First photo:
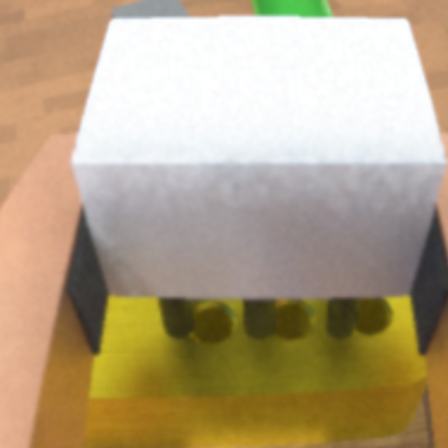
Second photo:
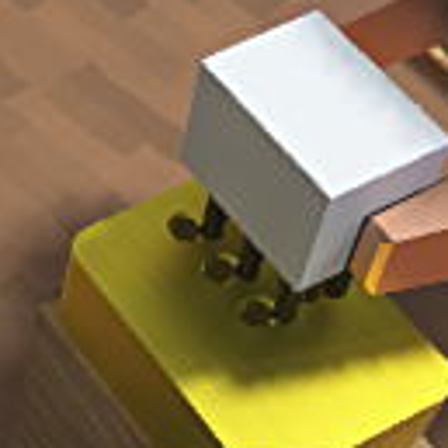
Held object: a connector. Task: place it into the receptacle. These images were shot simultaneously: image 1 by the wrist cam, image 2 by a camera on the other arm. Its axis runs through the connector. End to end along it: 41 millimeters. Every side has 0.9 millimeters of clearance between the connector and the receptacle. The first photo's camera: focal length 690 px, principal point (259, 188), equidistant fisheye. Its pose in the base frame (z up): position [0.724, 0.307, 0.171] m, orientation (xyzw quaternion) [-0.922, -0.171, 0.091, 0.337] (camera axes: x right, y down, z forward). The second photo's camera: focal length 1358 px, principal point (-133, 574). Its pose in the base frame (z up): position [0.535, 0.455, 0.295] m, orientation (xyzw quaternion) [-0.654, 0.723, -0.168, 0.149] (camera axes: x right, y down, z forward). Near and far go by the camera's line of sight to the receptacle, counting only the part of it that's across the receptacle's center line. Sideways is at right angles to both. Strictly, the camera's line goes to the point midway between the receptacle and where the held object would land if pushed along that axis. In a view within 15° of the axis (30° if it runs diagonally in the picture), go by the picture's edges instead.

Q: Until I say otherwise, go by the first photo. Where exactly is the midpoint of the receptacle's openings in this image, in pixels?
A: (287, 286)

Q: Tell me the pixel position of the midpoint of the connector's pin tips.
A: (259, 292)

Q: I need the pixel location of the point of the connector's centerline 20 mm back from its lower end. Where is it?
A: (259, 207)

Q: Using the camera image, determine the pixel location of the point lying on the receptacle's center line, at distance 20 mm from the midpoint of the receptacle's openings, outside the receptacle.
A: (284, 205)

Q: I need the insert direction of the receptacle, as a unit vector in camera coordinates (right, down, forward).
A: [0.05, 0.65, 0.76]

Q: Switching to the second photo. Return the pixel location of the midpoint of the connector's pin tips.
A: (272, 260)

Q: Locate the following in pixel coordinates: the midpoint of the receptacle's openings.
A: (246, 256)

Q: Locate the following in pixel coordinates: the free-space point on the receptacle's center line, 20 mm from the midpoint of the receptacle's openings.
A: (273, 187)

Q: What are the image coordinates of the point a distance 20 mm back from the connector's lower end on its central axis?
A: (295, 187)

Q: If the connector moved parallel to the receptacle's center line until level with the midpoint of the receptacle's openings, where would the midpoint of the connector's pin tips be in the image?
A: (269, 267)

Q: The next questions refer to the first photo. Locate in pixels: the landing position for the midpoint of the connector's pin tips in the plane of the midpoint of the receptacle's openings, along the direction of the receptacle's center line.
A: (260, 300)

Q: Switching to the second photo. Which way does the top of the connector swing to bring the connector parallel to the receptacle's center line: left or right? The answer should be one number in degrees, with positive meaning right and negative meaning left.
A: 4

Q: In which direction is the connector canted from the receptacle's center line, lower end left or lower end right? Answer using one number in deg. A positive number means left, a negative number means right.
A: -4

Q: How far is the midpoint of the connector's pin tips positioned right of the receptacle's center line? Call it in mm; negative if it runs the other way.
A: 5.0

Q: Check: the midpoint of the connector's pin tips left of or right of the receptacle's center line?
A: Right

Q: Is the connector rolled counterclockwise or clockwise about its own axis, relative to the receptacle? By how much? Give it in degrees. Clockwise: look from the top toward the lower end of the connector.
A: 2° clockwise

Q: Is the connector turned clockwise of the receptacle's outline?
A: Yes.
